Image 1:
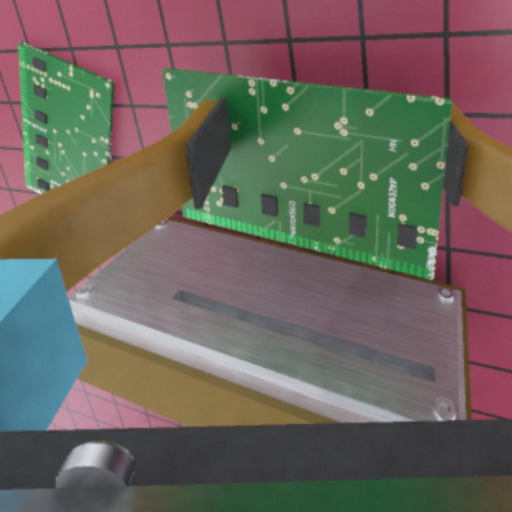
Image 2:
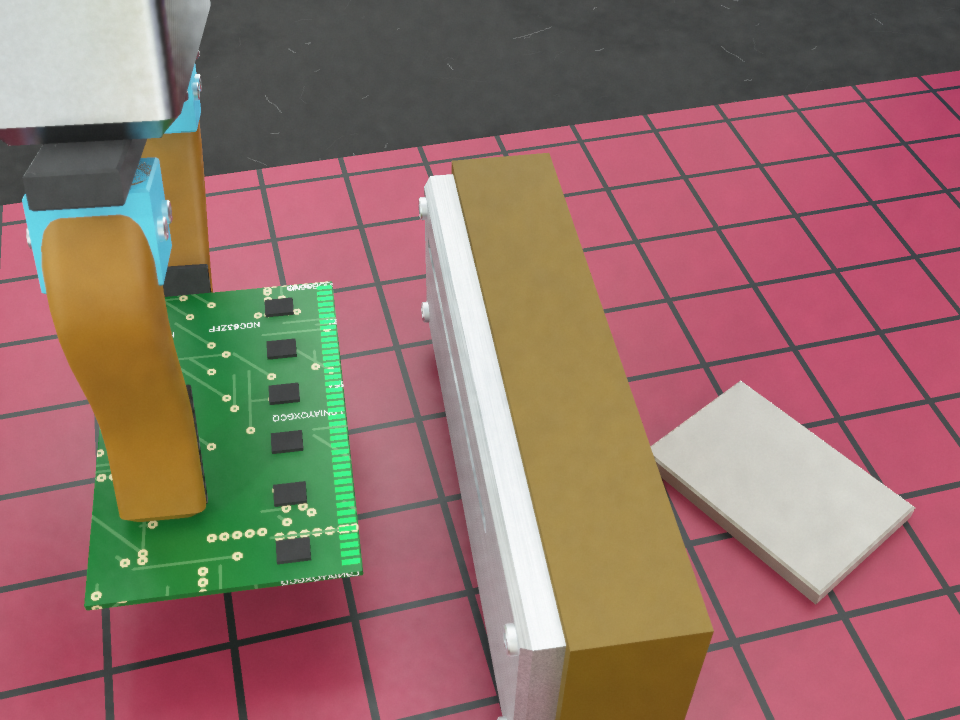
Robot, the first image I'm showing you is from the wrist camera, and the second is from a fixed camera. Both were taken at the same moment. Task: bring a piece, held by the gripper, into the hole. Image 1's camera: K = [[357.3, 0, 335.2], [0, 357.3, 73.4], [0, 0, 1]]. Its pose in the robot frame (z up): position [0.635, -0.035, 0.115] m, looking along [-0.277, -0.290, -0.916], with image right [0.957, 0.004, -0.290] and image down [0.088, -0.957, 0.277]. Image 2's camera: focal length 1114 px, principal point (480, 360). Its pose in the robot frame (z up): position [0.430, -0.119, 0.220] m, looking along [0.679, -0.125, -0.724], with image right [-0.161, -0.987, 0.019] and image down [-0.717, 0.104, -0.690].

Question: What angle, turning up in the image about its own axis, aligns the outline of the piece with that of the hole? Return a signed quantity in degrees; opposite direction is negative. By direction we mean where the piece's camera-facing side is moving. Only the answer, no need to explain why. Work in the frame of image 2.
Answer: 1

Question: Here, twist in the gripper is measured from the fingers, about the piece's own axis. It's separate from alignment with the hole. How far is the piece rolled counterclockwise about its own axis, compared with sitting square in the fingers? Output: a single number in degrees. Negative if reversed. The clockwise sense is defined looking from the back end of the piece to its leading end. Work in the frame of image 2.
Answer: -19

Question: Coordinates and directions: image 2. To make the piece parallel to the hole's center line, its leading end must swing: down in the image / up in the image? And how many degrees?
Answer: 0°

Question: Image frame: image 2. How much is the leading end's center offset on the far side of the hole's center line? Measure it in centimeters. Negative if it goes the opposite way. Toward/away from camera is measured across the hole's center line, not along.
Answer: 0.6

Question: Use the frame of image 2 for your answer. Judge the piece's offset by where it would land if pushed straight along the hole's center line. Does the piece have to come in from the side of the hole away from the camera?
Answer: Yes
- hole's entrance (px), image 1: (291, 329)
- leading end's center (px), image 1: (295, 243)
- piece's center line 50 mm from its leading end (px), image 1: (290, 95)
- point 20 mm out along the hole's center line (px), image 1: (288, 279)
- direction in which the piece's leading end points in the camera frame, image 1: [0.00, 0.96, 0.29]
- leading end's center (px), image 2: (346, 411)
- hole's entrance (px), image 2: (453, 368)
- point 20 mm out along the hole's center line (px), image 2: (363, 377)
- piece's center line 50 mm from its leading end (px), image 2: (117, 437)
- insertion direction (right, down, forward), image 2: [0.99, -0.10, 0.12]
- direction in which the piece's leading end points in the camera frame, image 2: [0.99, -0.10, 0.12]
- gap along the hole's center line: 2.5 cm
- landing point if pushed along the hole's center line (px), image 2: (454, 400)
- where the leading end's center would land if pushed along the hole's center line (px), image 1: (297, 303)
